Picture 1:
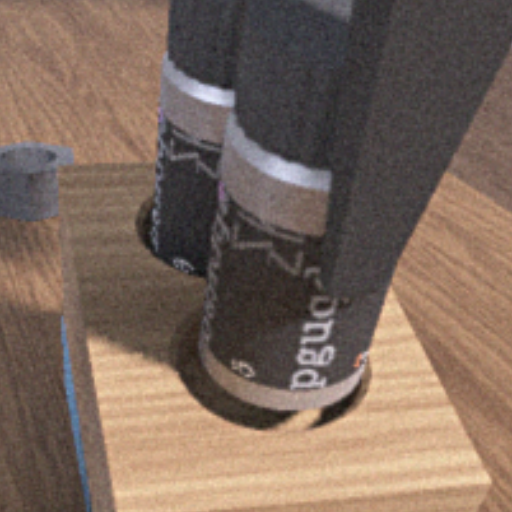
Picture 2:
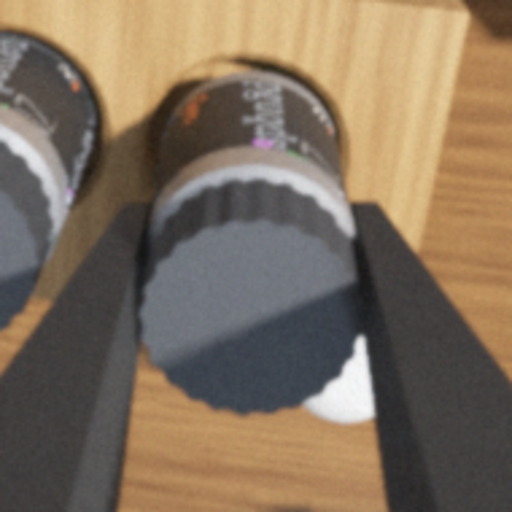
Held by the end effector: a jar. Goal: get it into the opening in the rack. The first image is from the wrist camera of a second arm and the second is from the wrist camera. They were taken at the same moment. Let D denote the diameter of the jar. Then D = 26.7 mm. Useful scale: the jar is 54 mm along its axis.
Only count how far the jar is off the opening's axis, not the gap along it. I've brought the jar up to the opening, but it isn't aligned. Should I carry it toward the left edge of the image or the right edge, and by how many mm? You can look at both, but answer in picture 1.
The left edge, 1 mm
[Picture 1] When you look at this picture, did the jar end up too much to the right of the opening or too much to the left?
right
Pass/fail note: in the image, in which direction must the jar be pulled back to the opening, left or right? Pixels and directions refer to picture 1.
Left
